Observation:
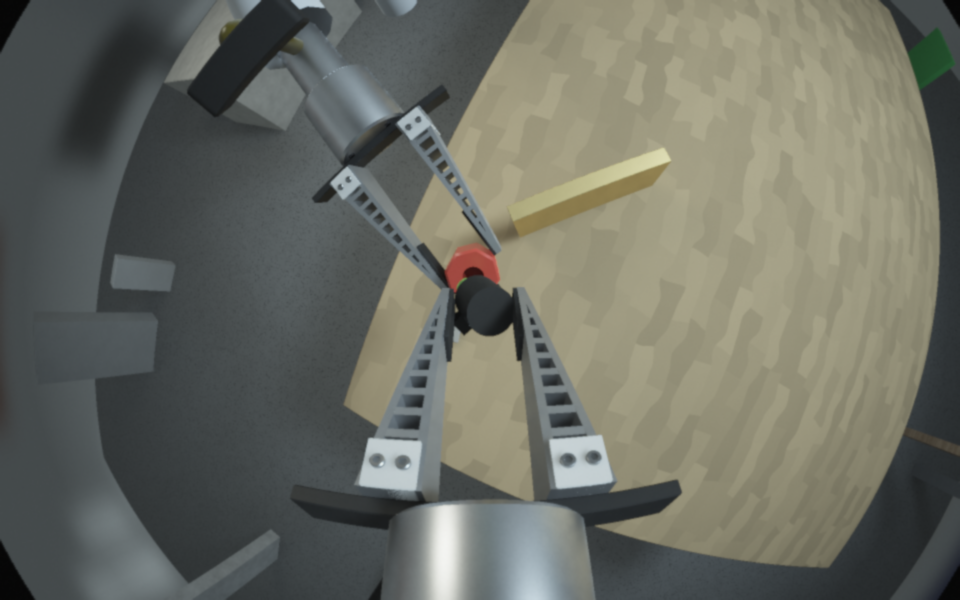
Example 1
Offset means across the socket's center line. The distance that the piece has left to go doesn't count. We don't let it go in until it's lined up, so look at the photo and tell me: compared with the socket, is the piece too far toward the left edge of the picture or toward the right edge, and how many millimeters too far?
Toward the left edge, 4 mm

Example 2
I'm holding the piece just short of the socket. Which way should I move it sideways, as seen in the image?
Right.

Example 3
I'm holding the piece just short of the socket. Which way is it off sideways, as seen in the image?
Left.

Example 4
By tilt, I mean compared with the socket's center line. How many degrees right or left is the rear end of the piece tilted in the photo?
21.5° right.
